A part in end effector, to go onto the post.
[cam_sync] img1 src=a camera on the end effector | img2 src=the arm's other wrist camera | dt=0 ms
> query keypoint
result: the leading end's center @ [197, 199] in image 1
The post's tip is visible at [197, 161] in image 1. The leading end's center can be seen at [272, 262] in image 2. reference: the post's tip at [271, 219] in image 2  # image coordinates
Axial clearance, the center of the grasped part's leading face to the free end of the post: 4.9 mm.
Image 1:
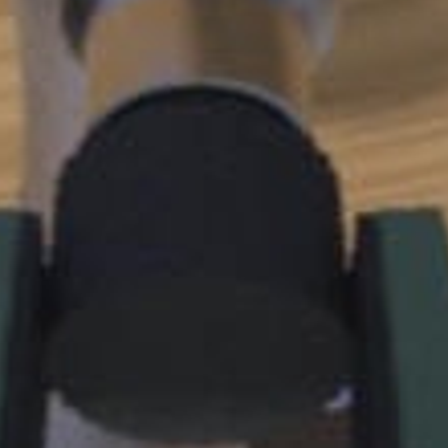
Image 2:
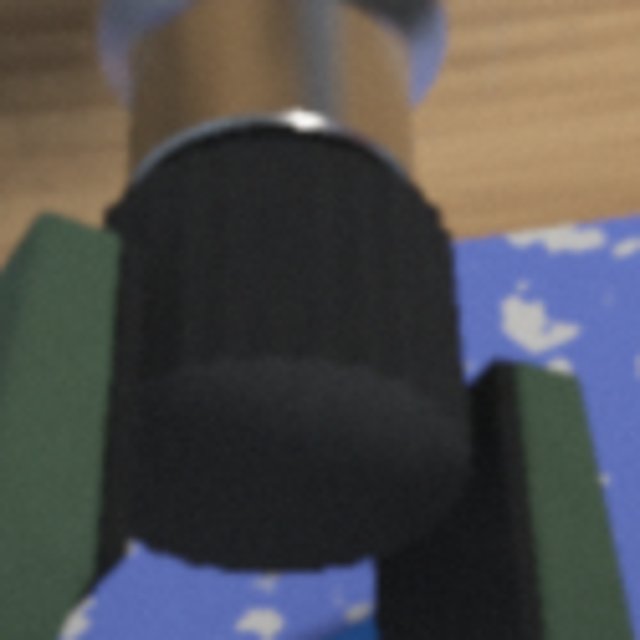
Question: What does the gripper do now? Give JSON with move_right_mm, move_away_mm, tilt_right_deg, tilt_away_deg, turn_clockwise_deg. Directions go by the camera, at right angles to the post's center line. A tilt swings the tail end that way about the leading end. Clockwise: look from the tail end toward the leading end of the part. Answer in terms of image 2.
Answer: {"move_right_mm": -0.1, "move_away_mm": 0.2, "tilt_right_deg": 0, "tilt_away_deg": 0, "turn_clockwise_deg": 0}
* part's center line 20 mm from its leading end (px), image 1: [199, 364]
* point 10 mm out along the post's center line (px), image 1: [197, 237]
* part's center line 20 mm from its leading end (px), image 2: [272, 469]
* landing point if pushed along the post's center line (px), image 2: [272, 217]
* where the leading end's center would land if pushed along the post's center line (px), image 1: [197, 162]
